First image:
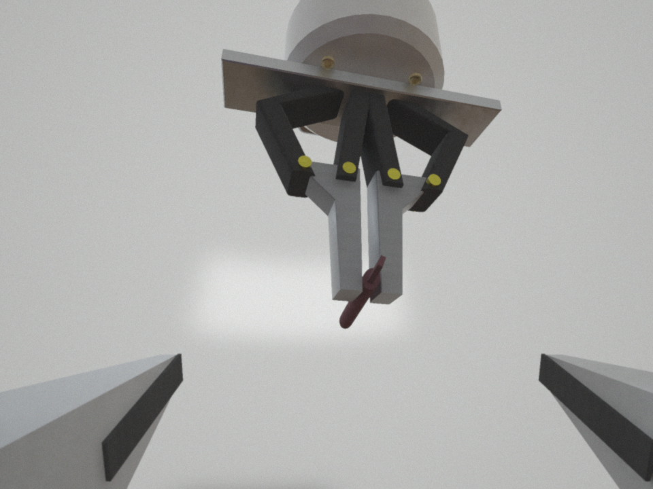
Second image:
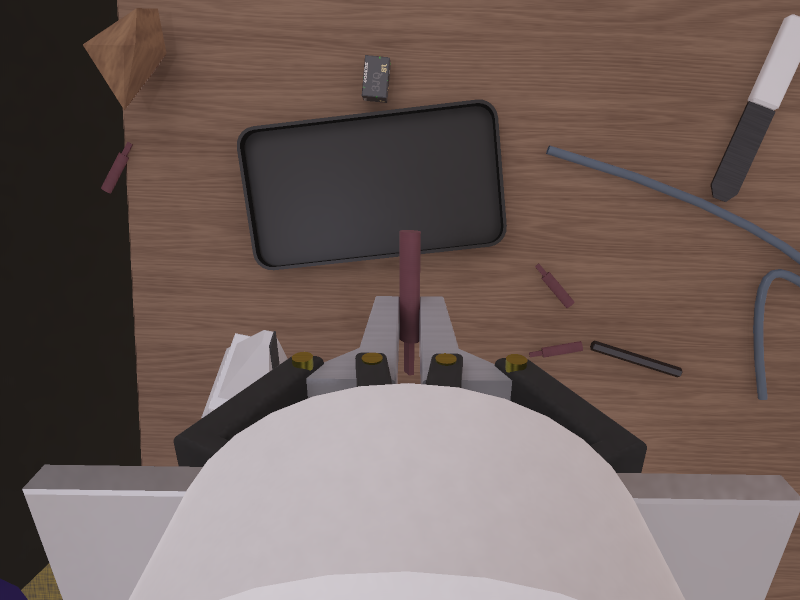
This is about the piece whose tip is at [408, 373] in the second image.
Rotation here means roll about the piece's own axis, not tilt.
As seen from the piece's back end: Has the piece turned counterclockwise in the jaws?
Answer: Yes

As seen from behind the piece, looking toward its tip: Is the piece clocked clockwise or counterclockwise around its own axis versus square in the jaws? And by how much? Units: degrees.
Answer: Counterclockwise, 22.6 degrees

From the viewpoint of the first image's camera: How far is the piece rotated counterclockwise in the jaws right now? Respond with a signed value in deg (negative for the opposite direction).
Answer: -22.6

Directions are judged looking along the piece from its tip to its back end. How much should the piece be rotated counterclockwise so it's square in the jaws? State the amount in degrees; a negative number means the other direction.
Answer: 22.6

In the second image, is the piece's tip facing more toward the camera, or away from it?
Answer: Away
